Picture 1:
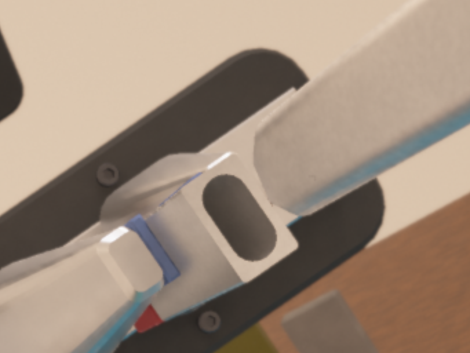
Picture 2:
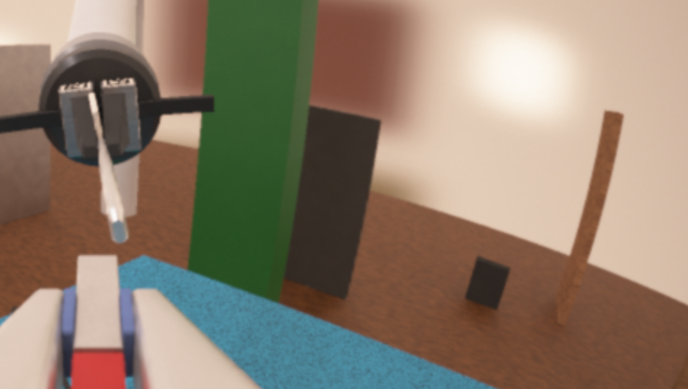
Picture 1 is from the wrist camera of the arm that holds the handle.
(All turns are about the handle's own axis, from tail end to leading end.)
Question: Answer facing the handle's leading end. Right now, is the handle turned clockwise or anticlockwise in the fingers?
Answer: Anticlockwise
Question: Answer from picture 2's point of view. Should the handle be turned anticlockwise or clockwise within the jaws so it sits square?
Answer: Clockwise
